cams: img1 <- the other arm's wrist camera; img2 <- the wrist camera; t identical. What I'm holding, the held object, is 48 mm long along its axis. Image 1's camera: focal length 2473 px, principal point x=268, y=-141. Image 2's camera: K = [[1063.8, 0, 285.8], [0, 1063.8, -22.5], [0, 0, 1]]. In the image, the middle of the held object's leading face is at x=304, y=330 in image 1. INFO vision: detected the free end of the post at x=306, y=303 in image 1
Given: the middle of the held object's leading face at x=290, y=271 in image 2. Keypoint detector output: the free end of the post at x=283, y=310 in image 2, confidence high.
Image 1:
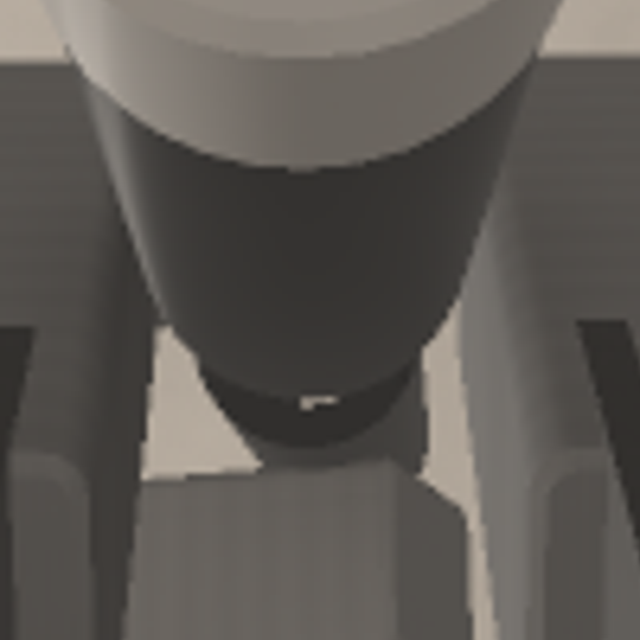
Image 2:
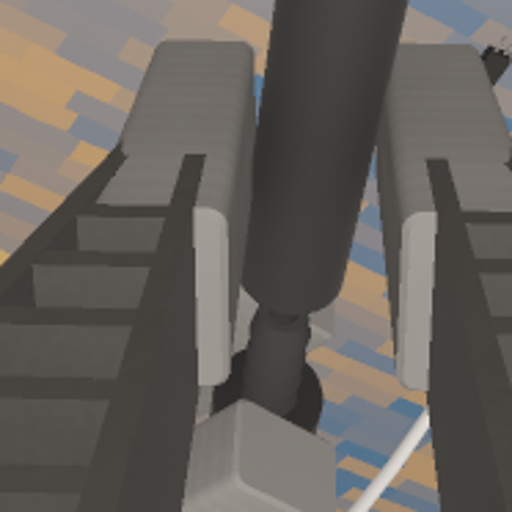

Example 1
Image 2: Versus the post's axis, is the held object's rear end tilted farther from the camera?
yes
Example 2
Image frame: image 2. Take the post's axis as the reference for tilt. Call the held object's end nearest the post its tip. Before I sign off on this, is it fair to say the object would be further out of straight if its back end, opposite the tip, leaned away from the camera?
Yes
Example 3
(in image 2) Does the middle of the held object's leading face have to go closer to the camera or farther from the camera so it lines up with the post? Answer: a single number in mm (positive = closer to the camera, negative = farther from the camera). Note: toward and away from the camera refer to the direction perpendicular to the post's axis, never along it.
-0.1
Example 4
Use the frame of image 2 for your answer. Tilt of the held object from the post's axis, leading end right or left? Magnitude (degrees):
0.0 degrees
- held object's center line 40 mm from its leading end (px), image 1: x=339, y=421
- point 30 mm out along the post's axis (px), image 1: x=306, y=389
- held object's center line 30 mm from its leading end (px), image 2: x=330, y=56
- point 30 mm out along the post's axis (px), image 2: x=319, y=122
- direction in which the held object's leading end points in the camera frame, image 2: [-0.12, 0.82, 0.57]
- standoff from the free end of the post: 7.1 mm
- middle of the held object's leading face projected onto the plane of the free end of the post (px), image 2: x=282, y=311
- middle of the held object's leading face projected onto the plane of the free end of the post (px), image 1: x=304, y=306
